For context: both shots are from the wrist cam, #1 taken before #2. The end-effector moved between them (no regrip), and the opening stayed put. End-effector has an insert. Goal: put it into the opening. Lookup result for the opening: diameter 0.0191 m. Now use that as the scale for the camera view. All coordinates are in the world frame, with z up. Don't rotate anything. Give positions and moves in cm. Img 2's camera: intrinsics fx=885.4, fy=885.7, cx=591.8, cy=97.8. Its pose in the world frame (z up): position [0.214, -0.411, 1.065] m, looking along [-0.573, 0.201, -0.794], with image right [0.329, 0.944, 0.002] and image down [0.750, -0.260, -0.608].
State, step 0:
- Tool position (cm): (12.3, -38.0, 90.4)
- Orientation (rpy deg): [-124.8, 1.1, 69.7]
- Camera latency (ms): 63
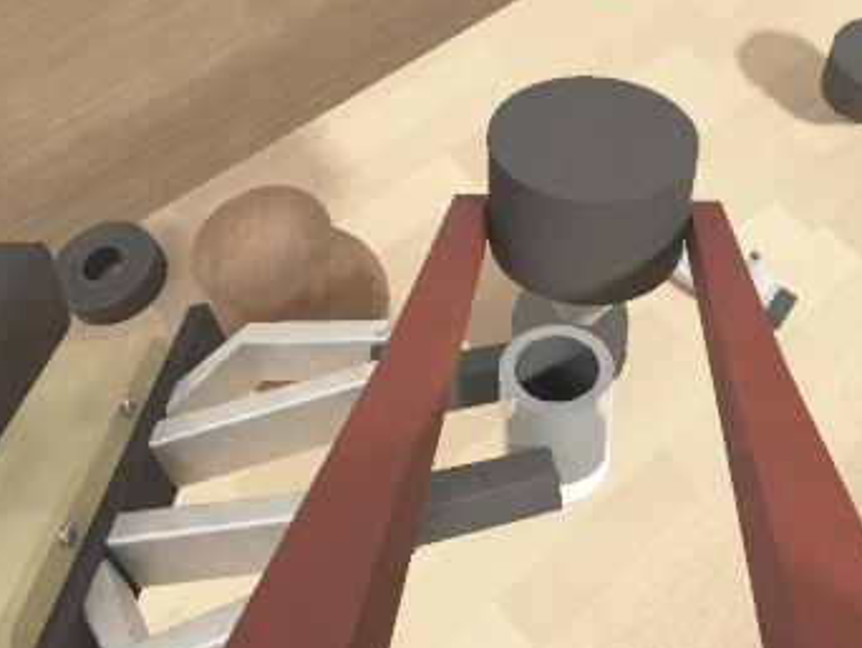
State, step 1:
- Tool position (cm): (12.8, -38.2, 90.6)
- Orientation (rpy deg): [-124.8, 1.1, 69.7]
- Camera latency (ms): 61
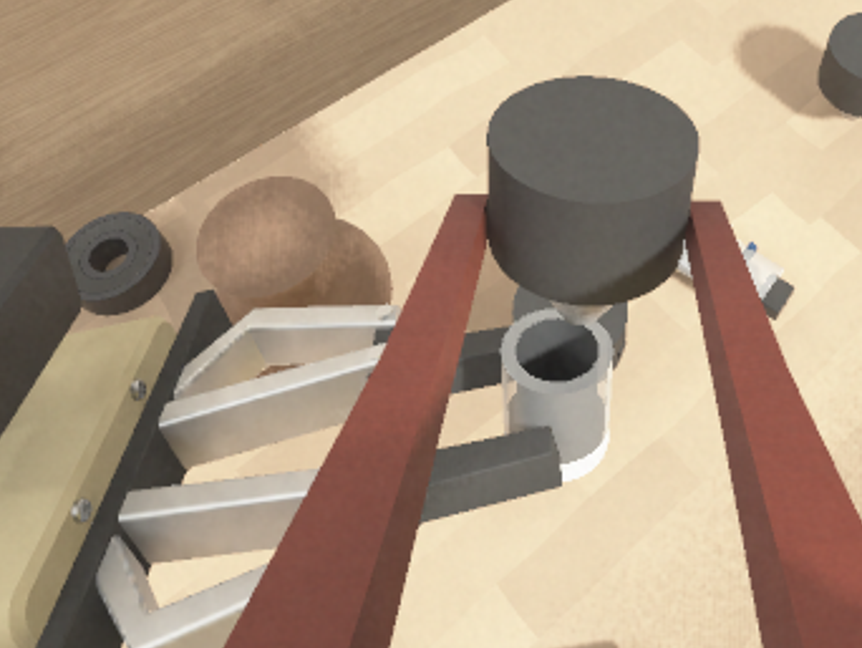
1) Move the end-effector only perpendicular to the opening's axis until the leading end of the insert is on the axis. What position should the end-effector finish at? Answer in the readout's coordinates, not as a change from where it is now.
(12.6, -38.7, 90.6)

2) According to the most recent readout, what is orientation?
[-124.8, 1.1, 69.7]

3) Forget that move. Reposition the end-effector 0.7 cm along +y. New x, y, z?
(12.8, -37.5, 90.6)

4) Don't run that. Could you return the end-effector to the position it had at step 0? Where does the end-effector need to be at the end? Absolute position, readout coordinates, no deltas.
(12.3, -38.0, 90.4)
